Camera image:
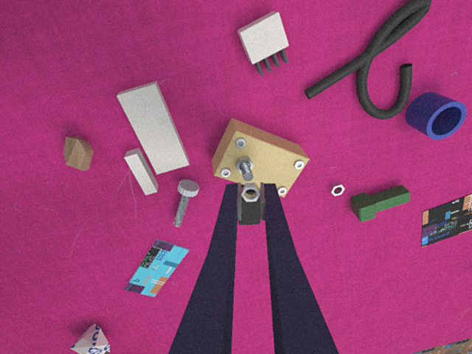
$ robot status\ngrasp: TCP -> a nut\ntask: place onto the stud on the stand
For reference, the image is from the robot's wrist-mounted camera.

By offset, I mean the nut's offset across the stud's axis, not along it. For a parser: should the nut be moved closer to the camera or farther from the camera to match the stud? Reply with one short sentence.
It should be moved closer to the camera.
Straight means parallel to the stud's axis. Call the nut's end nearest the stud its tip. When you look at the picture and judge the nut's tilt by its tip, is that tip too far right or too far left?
The tip is too far right.
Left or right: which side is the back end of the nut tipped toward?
Left
